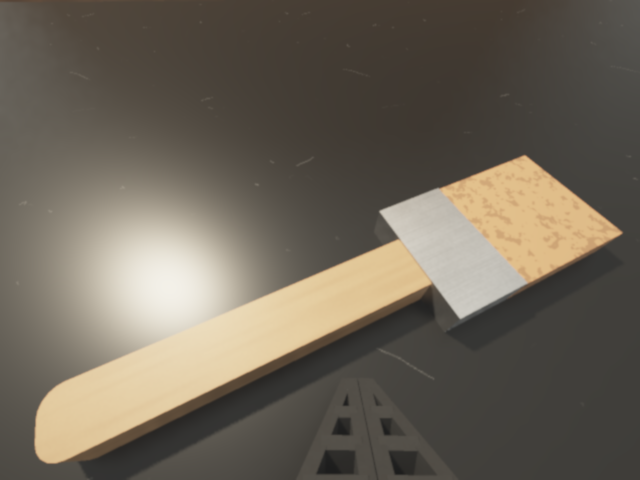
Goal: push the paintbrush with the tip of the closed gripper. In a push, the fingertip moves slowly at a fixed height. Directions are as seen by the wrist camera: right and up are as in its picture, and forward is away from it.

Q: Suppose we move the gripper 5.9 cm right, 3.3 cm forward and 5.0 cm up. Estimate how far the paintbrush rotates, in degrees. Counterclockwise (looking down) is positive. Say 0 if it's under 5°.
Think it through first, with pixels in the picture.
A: The push goes from (356, 388) to (497, 216).
In the picture, it goes mostly up.
The center of mass is at (406, 270).
The push's line passes right of the center of mass.
Pushing up, right of the center of mass, turns it counterclockwise.
Answer: 15

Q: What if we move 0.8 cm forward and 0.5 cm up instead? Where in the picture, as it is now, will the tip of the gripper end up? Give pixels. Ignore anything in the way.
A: (353, 359)

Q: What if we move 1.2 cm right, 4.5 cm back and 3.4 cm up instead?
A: (496, 294)

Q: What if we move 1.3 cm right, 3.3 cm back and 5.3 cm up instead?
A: (457, 168)

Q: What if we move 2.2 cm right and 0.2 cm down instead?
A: (435, 394)
